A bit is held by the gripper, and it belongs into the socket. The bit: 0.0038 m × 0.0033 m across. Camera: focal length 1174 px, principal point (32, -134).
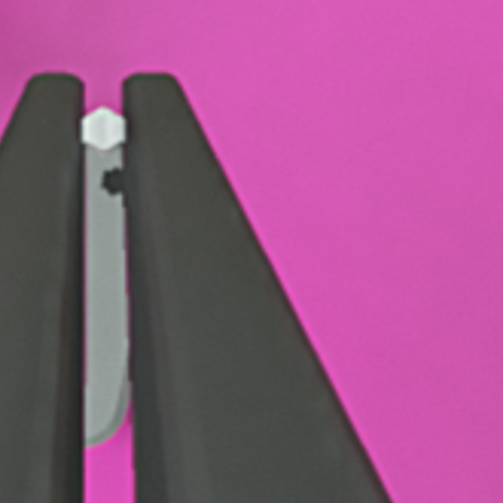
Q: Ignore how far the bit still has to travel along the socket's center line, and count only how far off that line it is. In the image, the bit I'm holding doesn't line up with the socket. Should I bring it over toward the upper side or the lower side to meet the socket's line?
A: lower
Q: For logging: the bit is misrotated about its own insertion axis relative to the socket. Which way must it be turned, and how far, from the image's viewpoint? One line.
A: clockwise 12 degrees
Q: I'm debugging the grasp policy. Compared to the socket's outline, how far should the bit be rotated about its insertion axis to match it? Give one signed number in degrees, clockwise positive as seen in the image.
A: 12°
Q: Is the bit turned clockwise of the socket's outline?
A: No.
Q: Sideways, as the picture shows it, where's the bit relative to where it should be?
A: Too far left
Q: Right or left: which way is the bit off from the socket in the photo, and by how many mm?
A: Left, 1.5 mm
